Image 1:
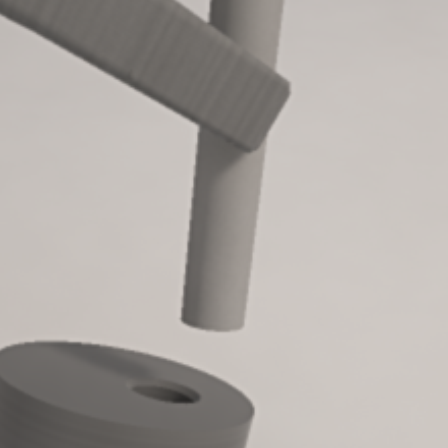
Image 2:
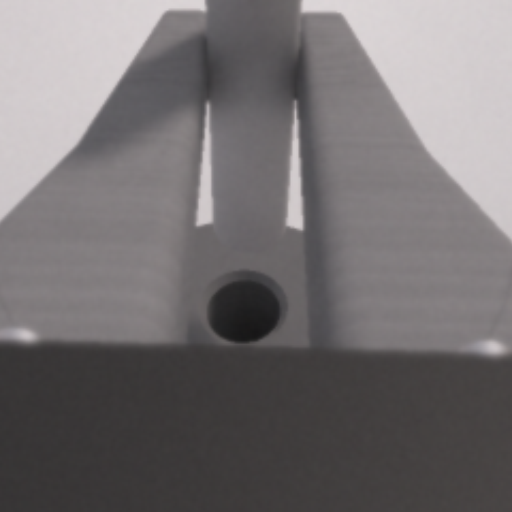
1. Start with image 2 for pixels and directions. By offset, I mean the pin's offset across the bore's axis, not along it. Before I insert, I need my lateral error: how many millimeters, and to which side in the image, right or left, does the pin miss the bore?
3 mm, right
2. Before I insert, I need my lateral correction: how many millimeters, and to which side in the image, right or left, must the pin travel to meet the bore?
3 mm, left
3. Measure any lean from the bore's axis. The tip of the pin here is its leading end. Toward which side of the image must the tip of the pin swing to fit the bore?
Right
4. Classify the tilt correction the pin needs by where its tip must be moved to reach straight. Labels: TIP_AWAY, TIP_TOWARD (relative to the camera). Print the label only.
TIP_TOWARD
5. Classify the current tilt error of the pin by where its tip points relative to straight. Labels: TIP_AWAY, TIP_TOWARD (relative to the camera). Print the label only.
TIP_AWAY
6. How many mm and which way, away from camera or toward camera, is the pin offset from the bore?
6 mm away from the camera.
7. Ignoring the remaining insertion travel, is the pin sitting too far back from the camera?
Yes.
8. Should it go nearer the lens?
Yes
